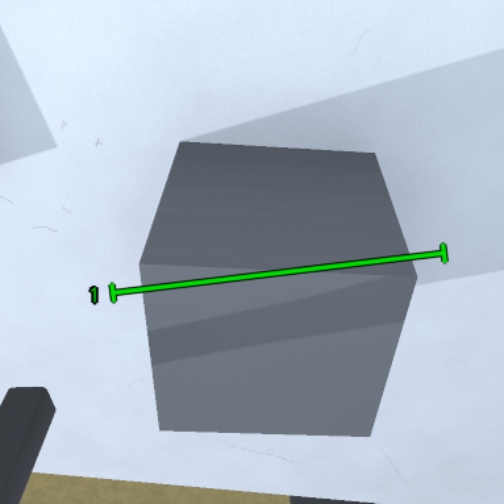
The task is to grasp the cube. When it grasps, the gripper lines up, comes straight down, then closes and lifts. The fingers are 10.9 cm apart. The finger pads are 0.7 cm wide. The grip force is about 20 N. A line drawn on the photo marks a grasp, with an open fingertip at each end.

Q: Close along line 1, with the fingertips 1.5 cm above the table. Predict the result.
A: It's held firmly, and lifts cleanly.
